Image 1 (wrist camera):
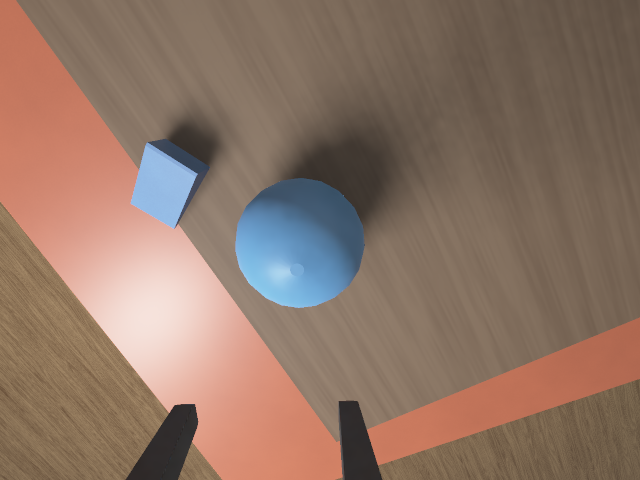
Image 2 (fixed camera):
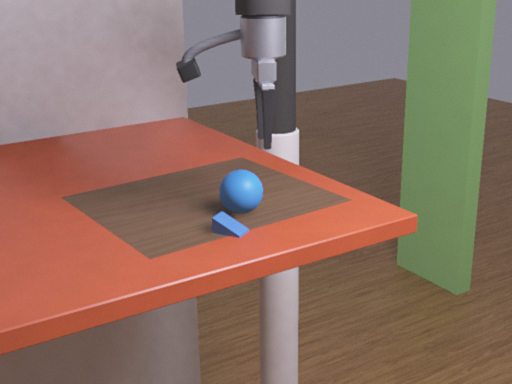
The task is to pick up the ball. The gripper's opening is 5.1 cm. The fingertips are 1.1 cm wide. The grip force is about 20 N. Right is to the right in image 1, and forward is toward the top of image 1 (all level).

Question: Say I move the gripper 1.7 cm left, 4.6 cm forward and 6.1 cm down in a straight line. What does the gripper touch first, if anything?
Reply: The ball
